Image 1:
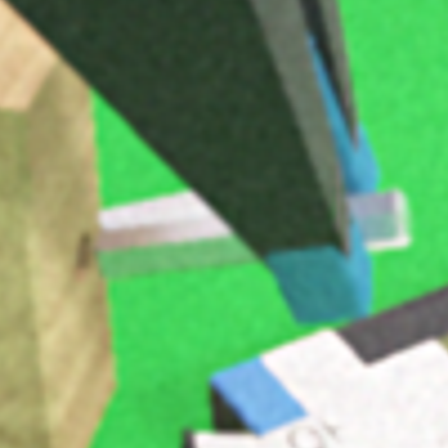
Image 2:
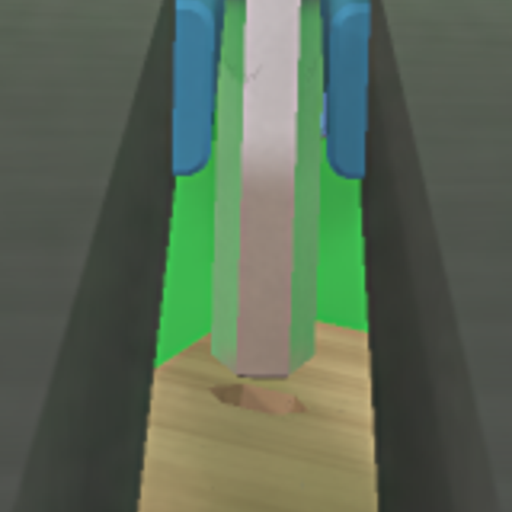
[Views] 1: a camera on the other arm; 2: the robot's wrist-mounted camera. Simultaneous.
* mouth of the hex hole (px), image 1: (83, 258)
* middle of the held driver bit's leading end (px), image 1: (103, 256)
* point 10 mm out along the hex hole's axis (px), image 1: (150, 267)
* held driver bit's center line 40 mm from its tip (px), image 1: (378, 220)
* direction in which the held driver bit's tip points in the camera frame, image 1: [-0.92, 0.11, 0.38]
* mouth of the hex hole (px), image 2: (258, 399)
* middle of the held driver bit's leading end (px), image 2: (262, 360)
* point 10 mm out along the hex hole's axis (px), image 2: (281, 266)
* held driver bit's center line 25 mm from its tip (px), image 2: (272, 41)
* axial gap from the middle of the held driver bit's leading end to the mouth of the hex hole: 3.0 mm
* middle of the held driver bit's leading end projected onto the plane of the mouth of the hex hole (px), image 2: (255, 401)
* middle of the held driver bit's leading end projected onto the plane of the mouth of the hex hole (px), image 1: (82, 253)
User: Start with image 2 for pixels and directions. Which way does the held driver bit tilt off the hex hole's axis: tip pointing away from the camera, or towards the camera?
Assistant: away
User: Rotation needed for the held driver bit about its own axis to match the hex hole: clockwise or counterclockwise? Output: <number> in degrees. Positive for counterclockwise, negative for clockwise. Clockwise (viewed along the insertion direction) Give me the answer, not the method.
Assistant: -15
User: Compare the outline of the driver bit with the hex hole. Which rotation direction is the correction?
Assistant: Clockwise
